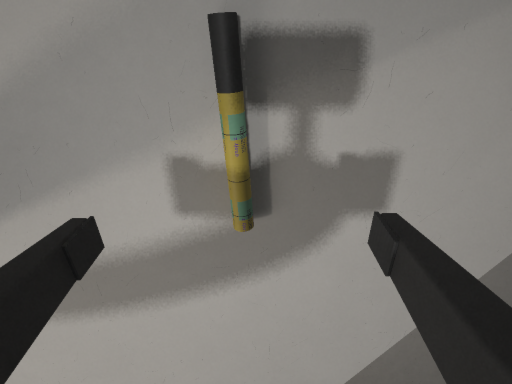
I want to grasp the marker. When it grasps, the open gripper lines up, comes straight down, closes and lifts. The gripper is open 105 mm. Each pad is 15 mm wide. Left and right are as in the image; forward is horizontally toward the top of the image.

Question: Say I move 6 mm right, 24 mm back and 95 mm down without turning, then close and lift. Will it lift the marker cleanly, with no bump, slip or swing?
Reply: Yes.

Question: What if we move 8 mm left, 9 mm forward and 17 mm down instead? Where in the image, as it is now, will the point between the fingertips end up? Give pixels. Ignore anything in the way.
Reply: [216, 188]

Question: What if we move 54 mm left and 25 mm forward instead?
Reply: [74, 170]

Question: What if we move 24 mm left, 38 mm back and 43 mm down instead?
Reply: [200, 238]

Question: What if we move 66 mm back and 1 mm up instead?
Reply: [239, 338]

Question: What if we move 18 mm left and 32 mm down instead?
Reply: [201, 190]

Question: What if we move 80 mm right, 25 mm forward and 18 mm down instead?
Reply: [434, 151]

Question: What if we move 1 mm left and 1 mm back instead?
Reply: [230, 230]

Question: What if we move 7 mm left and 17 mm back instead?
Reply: [218, 262]
